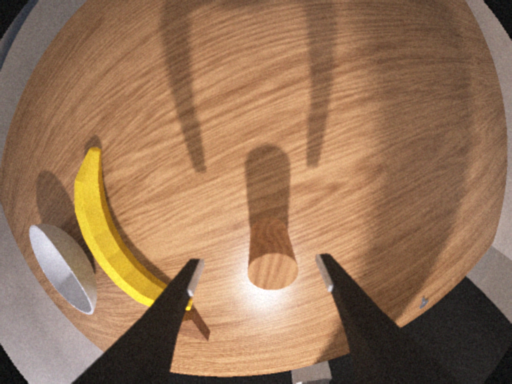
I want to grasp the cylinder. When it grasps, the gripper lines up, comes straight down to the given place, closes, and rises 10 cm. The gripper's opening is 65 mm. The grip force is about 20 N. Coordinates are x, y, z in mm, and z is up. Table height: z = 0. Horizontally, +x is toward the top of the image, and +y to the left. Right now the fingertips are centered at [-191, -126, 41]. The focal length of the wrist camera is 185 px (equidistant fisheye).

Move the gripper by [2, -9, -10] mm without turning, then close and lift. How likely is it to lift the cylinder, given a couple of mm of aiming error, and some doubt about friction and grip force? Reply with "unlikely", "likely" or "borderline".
borderline

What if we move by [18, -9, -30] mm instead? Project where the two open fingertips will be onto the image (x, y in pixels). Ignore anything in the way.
[225, 213] and [319, 209]
